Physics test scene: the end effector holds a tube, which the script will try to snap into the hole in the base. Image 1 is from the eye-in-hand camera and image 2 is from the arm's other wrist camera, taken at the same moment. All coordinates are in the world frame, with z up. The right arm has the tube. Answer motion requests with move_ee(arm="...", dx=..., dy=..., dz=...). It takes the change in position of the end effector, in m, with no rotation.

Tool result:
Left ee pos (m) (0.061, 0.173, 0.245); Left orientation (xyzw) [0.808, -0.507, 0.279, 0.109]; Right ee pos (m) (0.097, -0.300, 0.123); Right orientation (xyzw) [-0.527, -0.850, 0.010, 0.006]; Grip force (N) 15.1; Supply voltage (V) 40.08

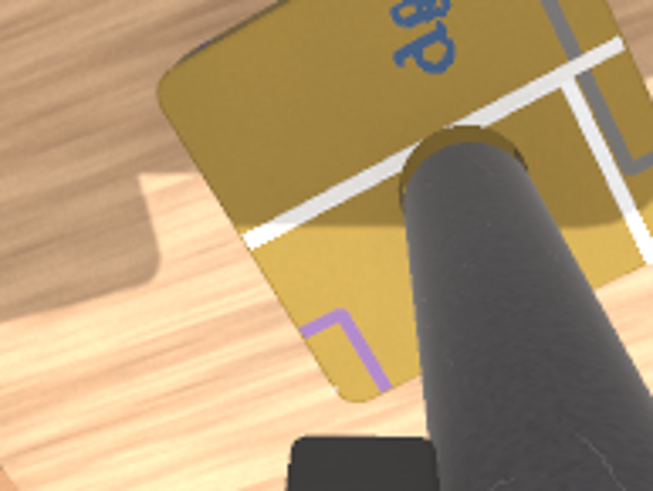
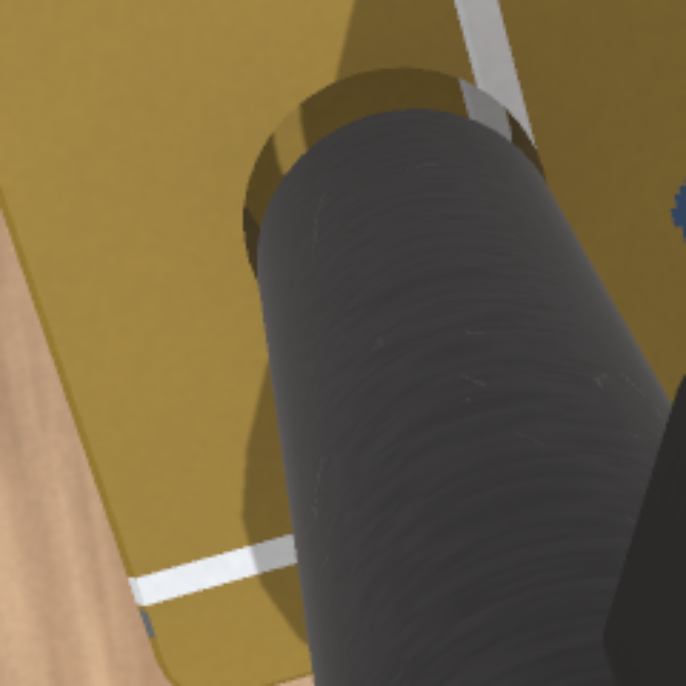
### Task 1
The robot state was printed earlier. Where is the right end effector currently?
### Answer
(0.097, -0.300, 0.123)

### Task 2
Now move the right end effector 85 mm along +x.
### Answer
move_ee(arm="right", dx=0.085, dy=0.000, dz=0.000)
